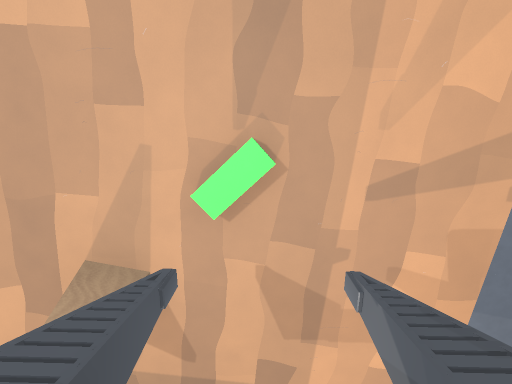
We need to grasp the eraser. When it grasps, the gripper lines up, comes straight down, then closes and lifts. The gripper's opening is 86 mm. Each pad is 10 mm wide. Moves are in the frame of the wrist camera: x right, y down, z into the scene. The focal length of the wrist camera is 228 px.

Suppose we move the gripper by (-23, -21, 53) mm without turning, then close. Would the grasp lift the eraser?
No

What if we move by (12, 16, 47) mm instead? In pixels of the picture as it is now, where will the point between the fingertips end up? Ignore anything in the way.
(276, 275)

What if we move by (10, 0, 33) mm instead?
(274, 260)

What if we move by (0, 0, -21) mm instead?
(261, 298)

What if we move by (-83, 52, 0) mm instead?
(98, 379)

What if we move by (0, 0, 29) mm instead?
(259, 261)

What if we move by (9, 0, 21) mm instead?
(275, 265)

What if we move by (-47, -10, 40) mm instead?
(191, 241)
